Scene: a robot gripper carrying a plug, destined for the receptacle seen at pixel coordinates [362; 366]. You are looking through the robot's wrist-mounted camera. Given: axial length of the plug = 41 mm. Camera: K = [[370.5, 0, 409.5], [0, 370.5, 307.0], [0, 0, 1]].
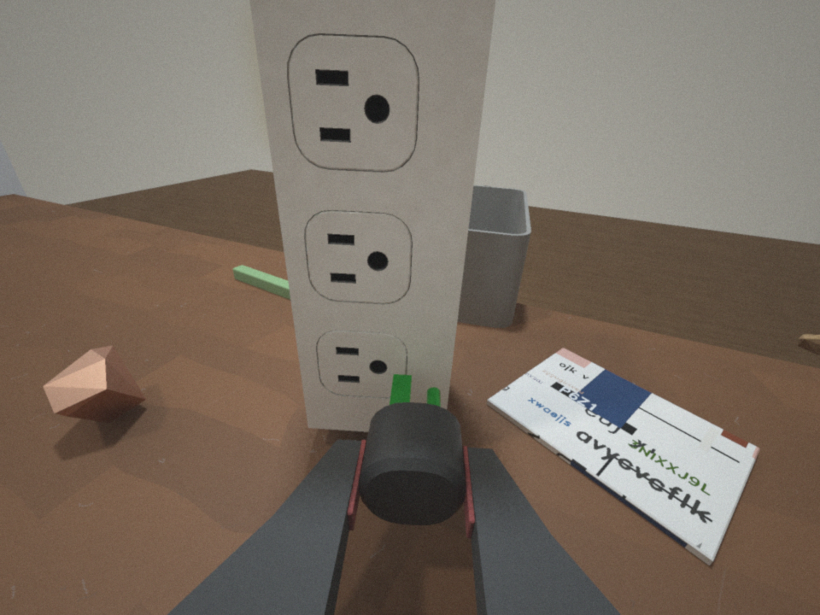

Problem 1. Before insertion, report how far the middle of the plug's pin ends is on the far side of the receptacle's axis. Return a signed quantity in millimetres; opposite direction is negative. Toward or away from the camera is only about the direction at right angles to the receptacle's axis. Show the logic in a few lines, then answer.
Tip at [416, 390], receptacle at [362, 366]
Gap along the axis ≈ 6.5 mm
Pushed straight in, it lands at [417, 378]
Its miss has a component of 4.0 px further from the camera
Scale that way ≈ 2.14 px/mm
Offset = 4.0 / 2.14 = 1.9 mm
Answer: +1.9

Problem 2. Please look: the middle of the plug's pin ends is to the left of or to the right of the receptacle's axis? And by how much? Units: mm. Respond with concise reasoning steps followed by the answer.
Tip at [416, 390], receptacle at [362, 366]
Gap along the axis ≈ 6.5 mm
Pushed straight in, it lands at [417, 378]
Its miss has a component of 56.5 px to the right
Scale that way ≈ 2.75 px/mm
Offset = 56.5 / 2.75 = 20.5 mm
Answer: right, 20.5 mm

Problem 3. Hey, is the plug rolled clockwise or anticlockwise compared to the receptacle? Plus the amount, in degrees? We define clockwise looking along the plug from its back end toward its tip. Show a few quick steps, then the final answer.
Across its tip, its midline runs from [393, 389] to [440, 391]
Matched to the receptacle, that would run from [393, 388] to [440, 391]
So it's rolled about 1° anticlockwise
Answer: anticlockwise, 1°
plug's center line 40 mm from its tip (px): [411, 497]
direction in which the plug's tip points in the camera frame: [0.05, -0.49, 0.87]
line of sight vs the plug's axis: 42°
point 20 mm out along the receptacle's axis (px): [351, 406]
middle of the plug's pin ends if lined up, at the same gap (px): [359, 378]
